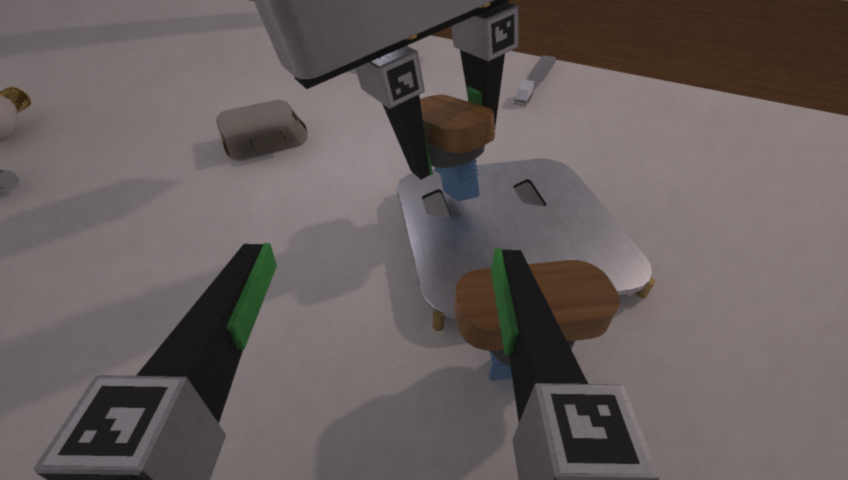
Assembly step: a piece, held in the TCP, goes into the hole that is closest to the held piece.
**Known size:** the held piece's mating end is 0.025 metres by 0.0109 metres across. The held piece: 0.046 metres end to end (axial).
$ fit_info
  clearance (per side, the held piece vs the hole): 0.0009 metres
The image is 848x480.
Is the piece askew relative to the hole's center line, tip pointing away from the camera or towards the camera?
Towards
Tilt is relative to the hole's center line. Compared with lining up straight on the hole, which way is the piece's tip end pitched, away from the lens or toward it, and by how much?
Toward the lens, 4°
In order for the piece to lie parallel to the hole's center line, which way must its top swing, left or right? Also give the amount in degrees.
11 deg right
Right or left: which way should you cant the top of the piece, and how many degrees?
Right, 11 degrees
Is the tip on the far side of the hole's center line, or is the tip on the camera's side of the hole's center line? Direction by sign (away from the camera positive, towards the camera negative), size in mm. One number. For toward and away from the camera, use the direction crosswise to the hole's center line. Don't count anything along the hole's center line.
+3
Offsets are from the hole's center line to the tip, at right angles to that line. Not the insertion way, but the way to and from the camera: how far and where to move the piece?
3 mm closer to the camera
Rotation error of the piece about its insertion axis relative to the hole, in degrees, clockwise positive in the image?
-22
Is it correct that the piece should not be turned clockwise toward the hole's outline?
No
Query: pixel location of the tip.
(458, 192)
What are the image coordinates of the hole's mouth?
(435, 203)
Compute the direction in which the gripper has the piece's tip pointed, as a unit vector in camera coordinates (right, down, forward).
[0.19, 0.78, 0.60]
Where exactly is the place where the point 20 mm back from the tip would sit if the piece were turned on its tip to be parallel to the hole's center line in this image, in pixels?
(460, 160)
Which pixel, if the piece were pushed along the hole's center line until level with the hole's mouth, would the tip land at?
(458, 201)
